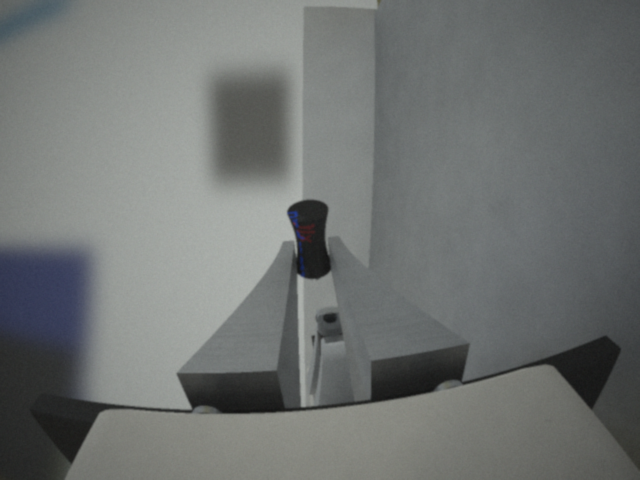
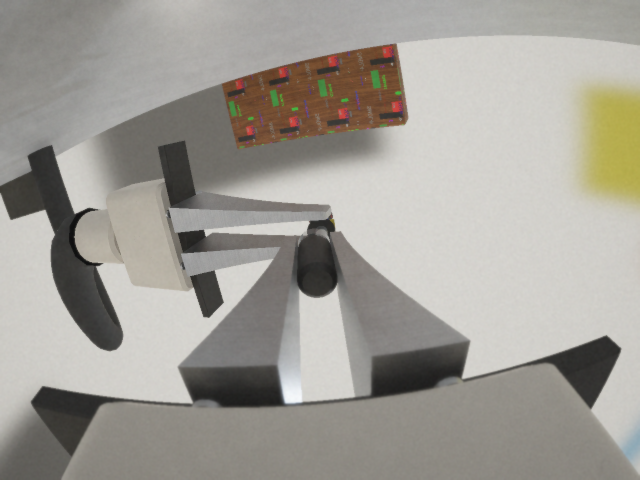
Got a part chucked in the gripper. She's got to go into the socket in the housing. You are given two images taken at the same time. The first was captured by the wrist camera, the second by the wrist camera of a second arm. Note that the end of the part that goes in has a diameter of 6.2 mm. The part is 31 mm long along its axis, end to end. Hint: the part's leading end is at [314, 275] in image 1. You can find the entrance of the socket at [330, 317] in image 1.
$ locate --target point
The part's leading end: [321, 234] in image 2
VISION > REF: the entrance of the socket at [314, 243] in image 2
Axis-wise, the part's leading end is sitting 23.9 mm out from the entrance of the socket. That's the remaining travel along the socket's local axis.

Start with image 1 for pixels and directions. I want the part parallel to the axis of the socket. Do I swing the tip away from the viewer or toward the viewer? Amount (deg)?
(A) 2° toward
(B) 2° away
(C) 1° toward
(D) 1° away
B
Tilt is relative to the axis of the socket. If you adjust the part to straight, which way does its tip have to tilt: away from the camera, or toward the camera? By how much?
Away from the camera, 2 degrees
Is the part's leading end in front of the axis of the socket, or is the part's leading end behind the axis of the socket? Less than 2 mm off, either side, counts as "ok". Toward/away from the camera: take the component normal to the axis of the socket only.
behind
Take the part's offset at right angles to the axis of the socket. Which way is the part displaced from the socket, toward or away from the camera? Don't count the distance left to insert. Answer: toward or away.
away
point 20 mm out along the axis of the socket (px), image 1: [328, 287]
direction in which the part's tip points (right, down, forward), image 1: [0.07, 0.79, 0.60]
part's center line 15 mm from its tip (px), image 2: [320, 225]
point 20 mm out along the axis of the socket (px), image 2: [312, 228]
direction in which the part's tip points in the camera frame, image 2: [0.02, 0.35, -0.94]
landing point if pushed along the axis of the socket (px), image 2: [324, 253]
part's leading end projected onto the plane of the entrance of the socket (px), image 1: [318, 312]
